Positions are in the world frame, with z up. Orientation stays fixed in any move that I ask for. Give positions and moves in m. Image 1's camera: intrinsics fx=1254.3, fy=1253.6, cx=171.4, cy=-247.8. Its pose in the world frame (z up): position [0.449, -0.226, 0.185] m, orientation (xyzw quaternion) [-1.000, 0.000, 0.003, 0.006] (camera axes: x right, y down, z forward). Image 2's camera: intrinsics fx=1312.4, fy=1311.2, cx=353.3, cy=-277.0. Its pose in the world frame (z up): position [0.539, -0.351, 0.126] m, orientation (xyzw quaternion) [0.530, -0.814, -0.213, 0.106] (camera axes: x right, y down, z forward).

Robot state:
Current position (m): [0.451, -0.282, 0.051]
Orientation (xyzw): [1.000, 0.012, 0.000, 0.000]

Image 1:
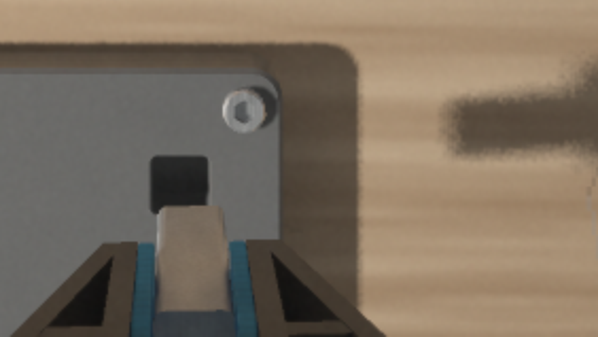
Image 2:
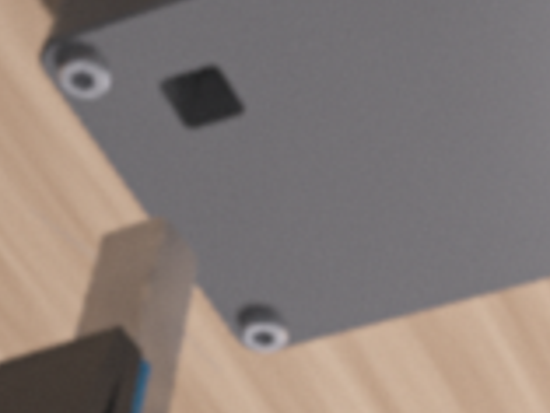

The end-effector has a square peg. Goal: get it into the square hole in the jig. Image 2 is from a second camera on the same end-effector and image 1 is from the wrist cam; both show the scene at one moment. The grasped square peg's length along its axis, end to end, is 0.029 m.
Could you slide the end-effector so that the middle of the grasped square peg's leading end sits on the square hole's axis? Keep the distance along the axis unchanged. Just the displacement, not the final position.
[-0.001, -0.001, 0.000]

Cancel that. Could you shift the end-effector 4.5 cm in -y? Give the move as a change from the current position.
[0.000, -0.045, 0.000]

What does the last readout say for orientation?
[1.000, 0.012, 0.000, 0.000]
